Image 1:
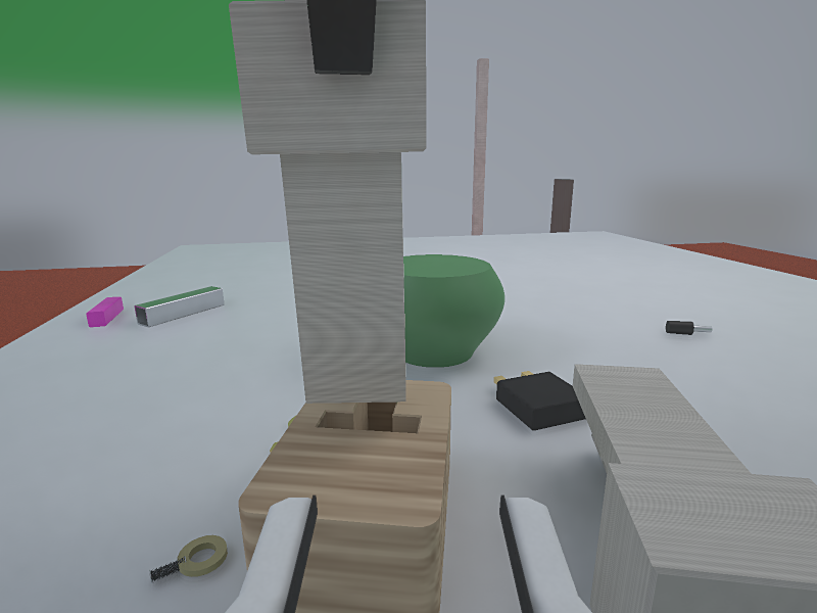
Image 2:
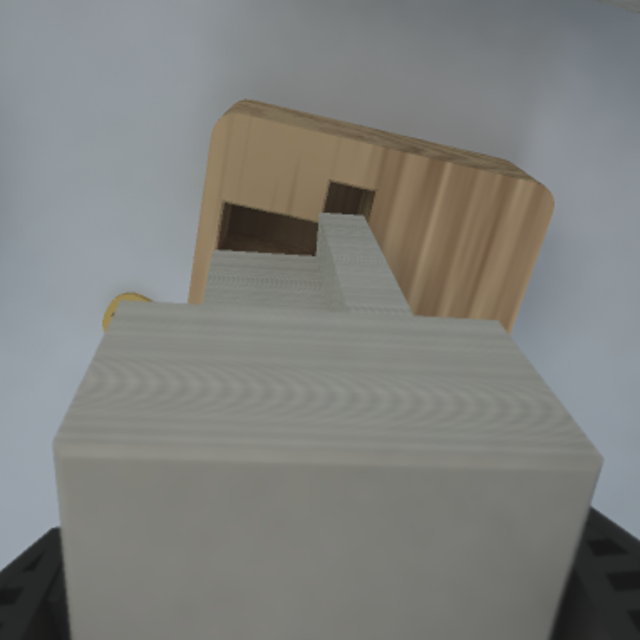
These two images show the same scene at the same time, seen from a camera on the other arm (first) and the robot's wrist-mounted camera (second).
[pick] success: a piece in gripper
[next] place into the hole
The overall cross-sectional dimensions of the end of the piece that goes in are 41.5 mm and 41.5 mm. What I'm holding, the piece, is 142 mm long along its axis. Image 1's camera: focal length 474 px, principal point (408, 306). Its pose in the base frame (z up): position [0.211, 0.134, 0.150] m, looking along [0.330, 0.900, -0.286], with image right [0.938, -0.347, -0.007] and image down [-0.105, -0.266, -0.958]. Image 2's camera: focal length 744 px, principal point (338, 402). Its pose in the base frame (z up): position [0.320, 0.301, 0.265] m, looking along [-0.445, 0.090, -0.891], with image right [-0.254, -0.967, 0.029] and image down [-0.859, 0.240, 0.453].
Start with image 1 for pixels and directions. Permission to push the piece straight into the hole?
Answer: No. Tilt the piece's tail end 4 degrees further from the camera, pivoting on its tip. Turn it 7 degrees clockwise, as seen from its tail end. Shift the piece 6.6 mm to the right and 1.2 mm nearer to the camera. Then slide it straight in.
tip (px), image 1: (360, 378)
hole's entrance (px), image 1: (375, 404)
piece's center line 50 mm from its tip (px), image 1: (354, 272)
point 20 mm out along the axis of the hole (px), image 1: (374, 364)
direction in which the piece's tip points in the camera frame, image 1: [0.02, 0.94, 0.35]
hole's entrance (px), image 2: (290, 247)
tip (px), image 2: (285, 282)
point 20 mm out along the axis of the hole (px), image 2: (288, 266)
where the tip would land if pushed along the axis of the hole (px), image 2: (286, 268)
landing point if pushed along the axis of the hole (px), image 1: (361, 404)
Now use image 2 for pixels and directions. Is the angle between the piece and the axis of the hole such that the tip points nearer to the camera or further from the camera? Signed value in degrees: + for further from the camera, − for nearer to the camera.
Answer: 0
